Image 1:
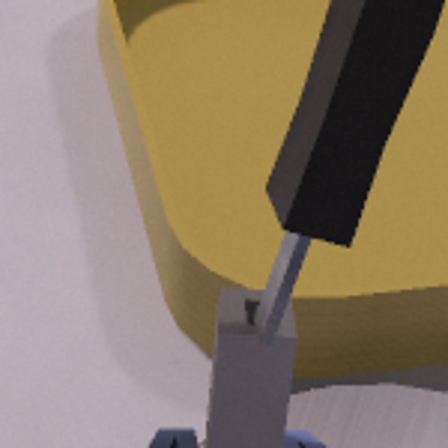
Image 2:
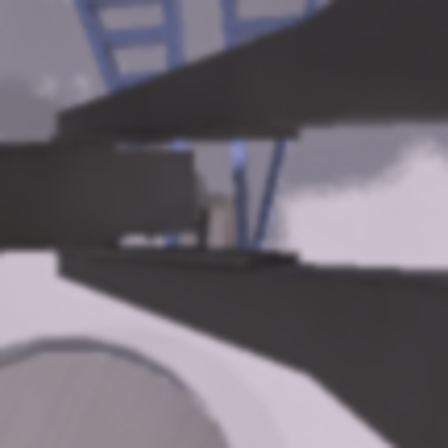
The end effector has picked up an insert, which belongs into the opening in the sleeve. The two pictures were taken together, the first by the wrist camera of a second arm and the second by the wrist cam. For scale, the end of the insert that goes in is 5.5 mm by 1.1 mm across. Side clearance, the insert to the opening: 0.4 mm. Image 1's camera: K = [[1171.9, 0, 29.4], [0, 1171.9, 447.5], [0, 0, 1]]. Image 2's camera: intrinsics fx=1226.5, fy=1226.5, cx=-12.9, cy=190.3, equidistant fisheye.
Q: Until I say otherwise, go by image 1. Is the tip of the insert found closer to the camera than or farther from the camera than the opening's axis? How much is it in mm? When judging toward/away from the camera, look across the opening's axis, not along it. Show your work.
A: Leading end at (262, 333), opening at (256, 311)
Gap along the axis ≈ 0.4 mm
Pushed straight in, it lands at (261, 336)
Its miss has a component of 24.7 px closer to the camera
Scale that way ≈ 4.2 px/mm
Offset = 24.7 / 4.2 = 5.9 mm
Answer: Closer, 5.9 mm
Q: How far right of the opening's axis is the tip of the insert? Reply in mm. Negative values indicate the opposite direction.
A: 0.8
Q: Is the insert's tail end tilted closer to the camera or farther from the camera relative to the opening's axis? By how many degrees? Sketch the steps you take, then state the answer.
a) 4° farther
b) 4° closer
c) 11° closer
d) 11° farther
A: If it were straight, the insert would be seen about 67° from end-on
It's seen about 71° from end-on
Its tail end leans 71 - 67 = 4° farther from the camera, so its leading end points closer to the camera
Answer: a
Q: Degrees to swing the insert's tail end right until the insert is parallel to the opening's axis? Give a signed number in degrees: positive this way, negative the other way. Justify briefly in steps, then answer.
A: Leading end at (262, 333)
20 mm back along its center line: (343, 112)
If it were straight, that would be at (287, 105)
The difference has a component of 57.3 px right
At about 12.59 px/mm, that's 57.3 / 12.59 = 4.6 mm
Its tail end leans asin(4.6 / 20) = 13° that way, so its leading end points left
Answer: -13
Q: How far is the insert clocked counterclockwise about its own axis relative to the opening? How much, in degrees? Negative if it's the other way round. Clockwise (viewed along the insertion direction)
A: 4
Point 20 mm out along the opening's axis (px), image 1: (279, 93)
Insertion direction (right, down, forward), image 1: [-0.01, 0.87, 0.49]
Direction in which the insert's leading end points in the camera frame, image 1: [-0.24, 0.85, 0.46]
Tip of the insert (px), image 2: (203, 190)
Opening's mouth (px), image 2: (203, 227)
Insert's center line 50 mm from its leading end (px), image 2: (64, 195)
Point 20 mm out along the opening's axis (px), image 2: (187, 229)
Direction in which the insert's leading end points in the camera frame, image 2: [0.50, -0.01, 0.87]
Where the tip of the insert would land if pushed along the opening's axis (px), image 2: (203, 190)
